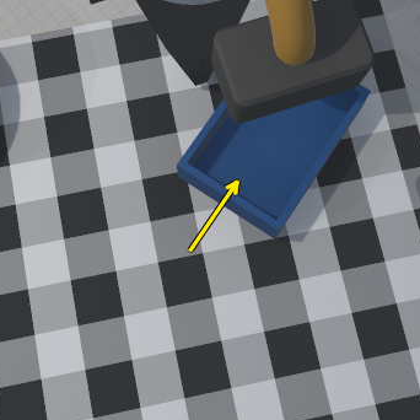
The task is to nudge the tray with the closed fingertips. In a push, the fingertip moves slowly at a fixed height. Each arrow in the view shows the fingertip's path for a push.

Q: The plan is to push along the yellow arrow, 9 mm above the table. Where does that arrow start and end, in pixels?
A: From (190, 250) to (237, 182)

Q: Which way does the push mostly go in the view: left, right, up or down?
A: up

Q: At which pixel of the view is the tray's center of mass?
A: (272, 136)

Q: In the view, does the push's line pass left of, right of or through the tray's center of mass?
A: Through it

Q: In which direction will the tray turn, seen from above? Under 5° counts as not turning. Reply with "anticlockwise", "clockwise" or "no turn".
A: no turn
